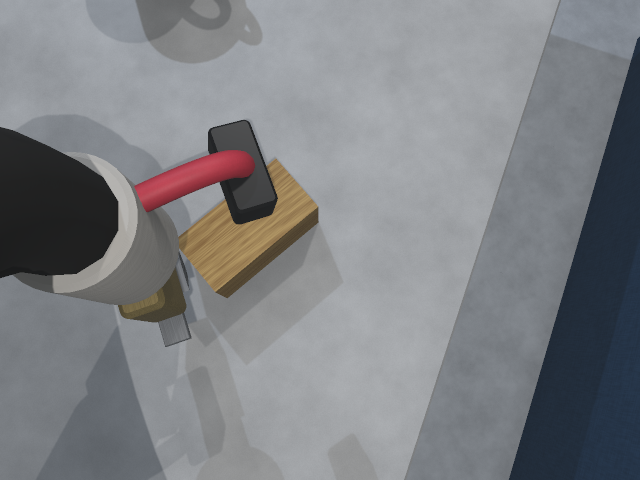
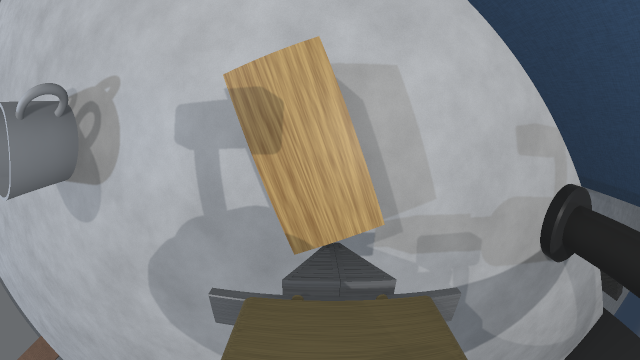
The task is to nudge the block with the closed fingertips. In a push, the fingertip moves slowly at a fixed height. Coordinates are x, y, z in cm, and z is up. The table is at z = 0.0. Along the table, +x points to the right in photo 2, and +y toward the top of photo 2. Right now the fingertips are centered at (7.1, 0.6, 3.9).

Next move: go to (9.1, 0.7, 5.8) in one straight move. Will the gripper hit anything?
No
